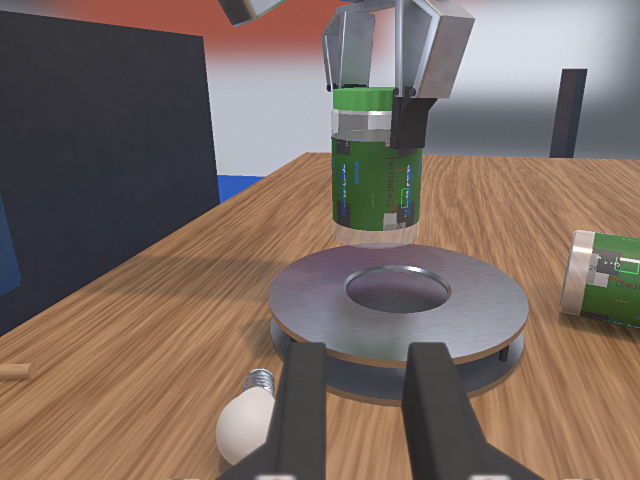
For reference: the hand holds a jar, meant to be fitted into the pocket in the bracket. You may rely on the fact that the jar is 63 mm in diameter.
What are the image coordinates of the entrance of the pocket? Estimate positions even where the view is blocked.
[396, 286]
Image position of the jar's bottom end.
[375, 234]
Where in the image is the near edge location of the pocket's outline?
[397, 311]
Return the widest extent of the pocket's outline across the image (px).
103
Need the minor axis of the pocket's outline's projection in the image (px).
45
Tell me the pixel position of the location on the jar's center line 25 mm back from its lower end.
[375, 201]
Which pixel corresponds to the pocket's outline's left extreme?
[346, 284]
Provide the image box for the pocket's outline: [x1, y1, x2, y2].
[346, 266, 448, 311]
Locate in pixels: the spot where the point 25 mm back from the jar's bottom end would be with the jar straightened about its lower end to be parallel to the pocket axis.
[375, 201]
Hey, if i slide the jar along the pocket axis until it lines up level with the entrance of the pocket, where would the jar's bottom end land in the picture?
[374, 272]
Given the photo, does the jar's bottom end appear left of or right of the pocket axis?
left
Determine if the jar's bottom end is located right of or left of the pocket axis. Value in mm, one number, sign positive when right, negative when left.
-16
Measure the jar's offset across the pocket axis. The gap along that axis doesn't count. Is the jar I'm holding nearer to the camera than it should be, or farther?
It's farther than it should be.
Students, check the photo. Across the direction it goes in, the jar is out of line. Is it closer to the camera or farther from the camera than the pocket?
Farther
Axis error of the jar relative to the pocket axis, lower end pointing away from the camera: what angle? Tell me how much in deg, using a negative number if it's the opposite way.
0
